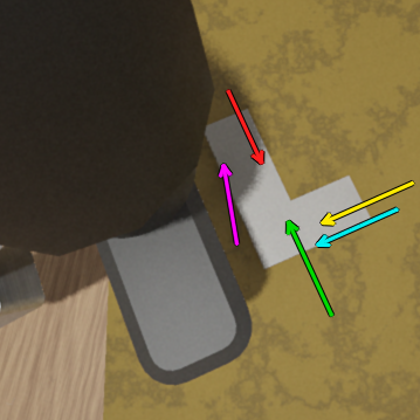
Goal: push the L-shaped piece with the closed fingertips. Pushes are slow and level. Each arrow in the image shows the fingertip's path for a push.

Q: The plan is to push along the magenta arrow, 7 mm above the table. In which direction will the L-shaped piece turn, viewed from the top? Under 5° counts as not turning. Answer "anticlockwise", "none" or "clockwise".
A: clockwise
